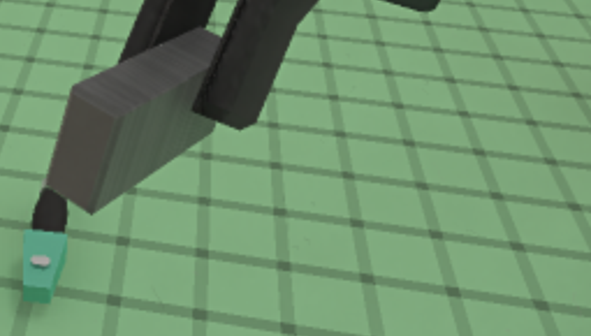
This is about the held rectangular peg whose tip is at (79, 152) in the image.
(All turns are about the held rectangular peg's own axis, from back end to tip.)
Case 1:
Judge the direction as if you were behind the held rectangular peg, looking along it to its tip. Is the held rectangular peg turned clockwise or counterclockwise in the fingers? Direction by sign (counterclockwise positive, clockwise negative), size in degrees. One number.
6.0
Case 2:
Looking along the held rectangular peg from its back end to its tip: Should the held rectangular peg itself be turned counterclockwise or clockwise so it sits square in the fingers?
Clockwise
